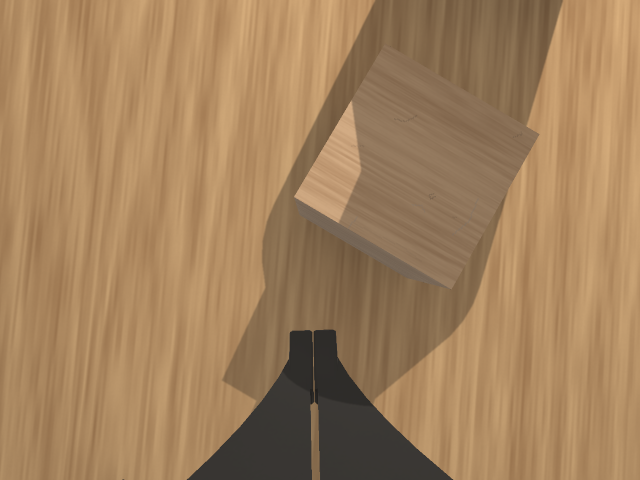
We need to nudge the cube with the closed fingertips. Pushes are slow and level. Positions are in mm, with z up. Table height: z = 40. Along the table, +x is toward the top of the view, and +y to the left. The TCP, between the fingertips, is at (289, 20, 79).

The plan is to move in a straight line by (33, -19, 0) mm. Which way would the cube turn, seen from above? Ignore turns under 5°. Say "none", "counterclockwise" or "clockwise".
none
